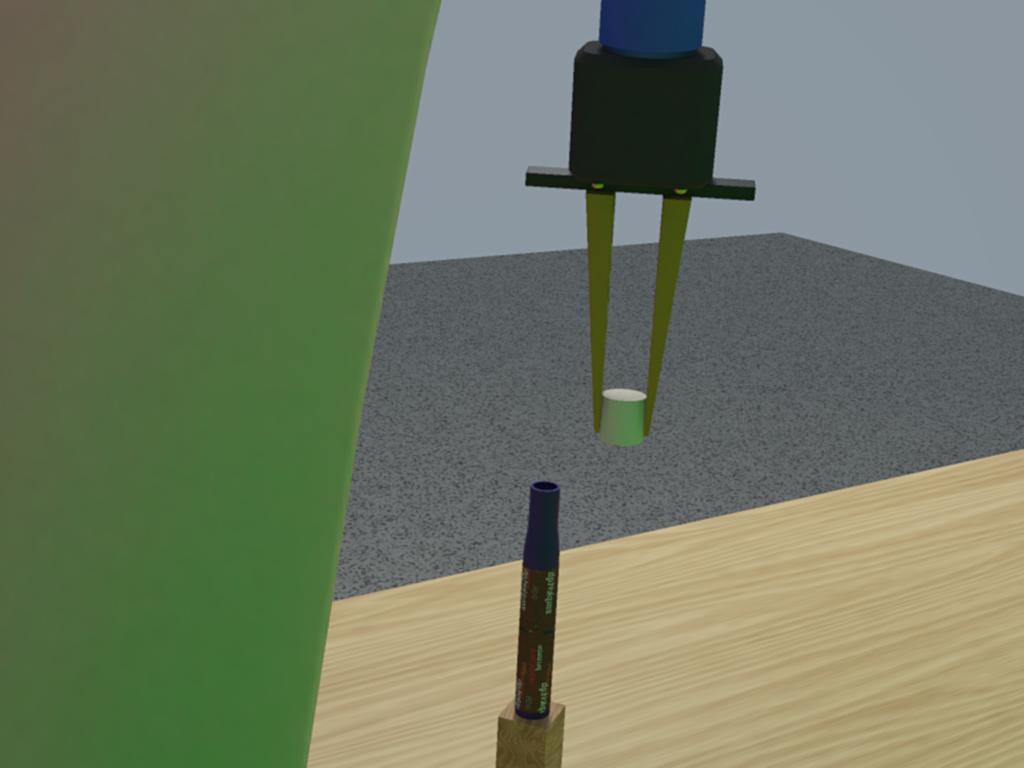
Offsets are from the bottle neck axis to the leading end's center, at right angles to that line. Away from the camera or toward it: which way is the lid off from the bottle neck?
toward
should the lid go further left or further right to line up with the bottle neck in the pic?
further left
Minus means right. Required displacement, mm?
34.0 mm
